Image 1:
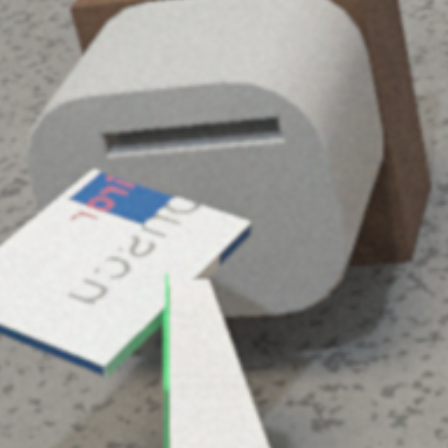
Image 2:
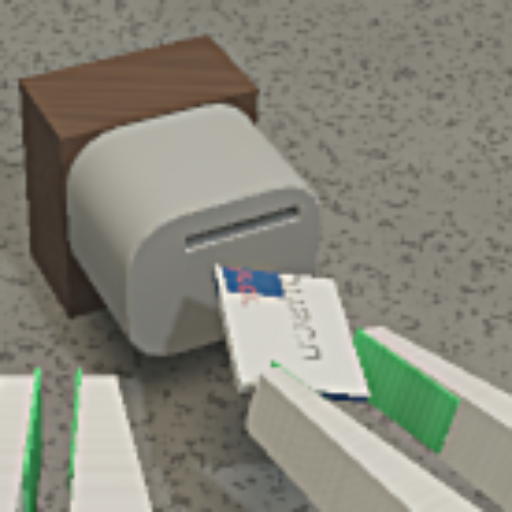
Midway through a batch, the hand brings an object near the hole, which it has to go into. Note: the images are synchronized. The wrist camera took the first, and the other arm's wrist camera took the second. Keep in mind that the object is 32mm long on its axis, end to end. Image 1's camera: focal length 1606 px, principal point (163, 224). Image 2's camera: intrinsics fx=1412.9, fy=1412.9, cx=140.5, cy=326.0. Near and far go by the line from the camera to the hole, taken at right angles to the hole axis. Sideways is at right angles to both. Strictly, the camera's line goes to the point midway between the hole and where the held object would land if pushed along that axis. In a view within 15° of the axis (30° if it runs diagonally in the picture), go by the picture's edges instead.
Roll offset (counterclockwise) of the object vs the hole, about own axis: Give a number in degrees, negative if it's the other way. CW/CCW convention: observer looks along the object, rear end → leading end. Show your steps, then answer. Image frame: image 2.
Across its leading end, its midline runs from (213, 269) to (331, 283)
Matched to the hole, that would run from (211, 280) to (334, 272)
So it's rolled about 13° clockwise
=> -13
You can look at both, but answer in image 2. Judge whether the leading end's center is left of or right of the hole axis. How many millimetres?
1.4 mm left
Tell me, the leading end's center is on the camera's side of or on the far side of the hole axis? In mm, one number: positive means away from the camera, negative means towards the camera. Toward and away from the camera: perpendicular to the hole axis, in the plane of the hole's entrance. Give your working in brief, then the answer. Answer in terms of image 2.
Image 2: leading end at (273, 276), hole at (243, 228)
Image 1: leading end at (170, 201), hole at (190, 137)
Let g be the gap along the axis, d the offset away from image 2's camera, and s the offset to the right in image 2
s ≈ -1.4 mm
In image 2 it looks 10.8 mm out along the axis: 0.73 g + 0.68 d = 10.8
In image 1 it looks 1.8 mm across the axis (right is positive): 0.94 d + 0.34 s = 1.8
Solving: g = 12.5 mm, d = 2.4 mm
=> 2.4
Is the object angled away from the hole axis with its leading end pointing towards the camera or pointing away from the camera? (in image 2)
away
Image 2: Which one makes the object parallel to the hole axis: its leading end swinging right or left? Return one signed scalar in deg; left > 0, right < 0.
15
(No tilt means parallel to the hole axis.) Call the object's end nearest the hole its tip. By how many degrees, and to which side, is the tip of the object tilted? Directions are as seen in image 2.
15° to the right
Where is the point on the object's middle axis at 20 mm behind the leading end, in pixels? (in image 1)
(80, 282)
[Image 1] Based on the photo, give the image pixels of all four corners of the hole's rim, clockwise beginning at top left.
(101, 135), (277, 118), (281, 139), (107, 155)
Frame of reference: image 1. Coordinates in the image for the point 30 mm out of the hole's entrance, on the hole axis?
(126, 253)
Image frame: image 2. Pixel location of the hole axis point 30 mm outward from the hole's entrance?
(318, 321)
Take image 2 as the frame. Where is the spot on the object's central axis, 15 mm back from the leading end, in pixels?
(287, 328)
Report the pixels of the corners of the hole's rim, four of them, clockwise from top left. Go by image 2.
(186, 238), (299, 206), (298, 218), (186, 250)
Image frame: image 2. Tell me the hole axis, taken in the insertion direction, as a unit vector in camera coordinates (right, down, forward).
[-0.41, -0.62, 0.67]
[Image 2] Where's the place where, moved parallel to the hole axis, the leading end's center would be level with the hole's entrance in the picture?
(243, 238)
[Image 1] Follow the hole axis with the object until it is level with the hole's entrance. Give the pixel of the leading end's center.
(195, 155)
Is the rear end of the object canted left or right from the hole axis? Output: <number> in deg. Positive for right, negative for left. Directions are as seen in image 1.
-14
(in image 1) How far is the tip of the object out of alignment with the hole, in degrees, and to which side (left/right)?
14 degrees, right
